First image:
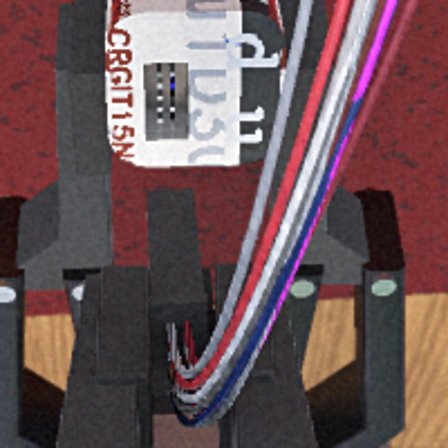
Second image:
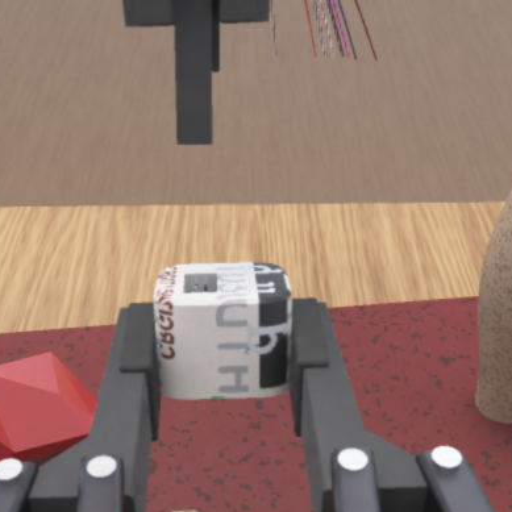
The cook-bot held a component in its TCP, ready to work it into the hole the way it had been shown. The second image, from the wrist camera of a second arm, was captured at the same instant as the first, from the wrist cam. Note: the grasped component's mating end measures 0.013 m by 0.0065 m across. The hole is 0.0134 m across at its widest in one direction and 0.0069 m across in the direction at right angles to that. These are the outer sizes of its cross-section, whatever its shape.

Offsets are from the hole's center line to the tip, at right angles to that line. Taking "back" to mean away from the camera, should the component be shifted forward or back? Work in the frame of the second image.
back
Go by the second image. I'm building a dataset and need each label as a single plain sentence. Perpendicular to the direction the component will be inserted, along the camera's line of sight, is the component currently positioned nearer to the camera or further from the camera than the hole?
It is positioned nearer to the camera.
